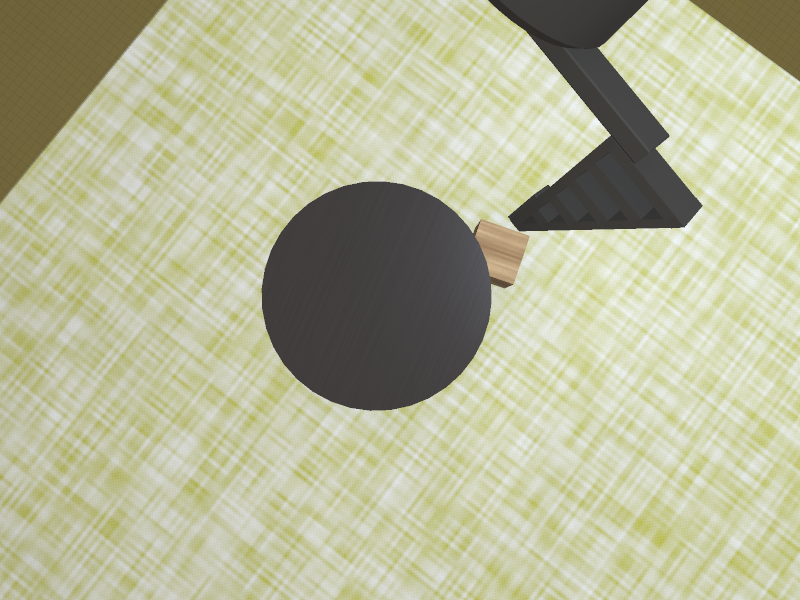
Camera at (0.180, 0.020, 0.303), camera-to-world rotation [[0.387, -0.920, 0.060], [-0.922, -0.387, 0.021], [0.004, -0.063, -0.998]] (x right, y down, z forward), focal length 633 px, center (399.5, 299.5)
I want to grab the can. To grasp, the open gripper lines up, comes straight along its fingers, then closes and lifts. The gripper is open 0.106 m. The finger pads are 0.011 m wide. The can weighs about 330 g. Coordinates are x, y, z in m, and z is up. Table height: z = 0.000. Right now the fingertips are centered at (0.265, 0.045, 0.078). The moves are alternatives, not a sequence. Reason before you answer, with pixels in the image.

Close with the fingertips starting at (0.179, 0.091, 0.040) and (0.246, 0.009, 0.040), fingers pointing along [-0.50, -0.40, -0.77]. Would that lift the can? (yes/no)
Open fingertips: (239, 275) and (482, 205)
Their height above the table: 0.040 m
Way in: clear.
The fingers overlap it by 0.011 m from their tips.
They meet a corner or a slope.
That's too steep for friction to hold.
Answer: no

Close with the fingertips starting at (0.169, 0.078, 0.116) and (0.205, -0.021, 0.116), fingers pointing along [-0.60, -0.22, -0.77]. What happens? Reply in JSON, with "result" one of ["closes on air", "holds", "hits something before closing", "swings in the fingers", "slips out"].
Open fingertips: (200, 297) and (558, 314)
Their height above the table: 0.116 m
Way in: clear.
The fingers overlap it by 0.013 m from their tips.
Width at the pads: 0.065 m
Once gripped, the pads press on it head-on.
Weight: about 330 g
Center of mass: (381, 306)
The pads can hold that.
Answer: {"result": "holds"}

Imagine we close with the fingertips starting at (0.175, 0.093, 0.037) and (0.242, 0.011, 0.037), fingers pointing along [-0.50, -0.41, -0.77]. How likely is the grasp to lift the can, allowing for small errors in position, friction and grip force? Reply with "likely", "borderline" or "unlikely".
Open fingertips: (232, 284) and (473, 212)
Their height above the table: 0.037 m
Way in: clear.
The fingers overlap it by 0.014 m from their tips.
They only catch its edge, so the first finger pushes it aside.
Answer: unlikely
